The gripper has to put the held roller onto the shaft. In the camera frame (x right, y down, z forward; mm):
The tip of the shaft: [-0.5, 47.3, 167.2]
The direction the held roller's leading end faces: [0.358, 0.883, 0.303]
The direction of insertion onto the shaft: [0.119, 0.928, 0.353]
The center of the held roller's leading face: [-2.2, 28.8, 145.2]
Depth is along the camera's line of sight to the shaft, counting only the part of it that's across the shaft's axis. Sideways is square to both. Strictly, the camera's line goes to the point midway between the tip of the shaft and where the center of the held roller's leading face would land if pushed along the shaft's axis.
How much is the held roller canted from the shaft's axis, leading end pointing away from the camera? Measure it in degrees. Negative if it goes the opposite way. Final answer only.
-3
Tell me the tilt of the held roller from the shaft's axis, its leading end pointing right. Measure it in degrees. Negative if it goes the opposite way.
+14
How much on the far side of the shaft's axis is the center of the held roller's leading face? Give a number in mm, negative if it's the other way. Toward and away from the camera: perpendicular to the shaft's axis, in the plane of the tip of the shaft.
-14
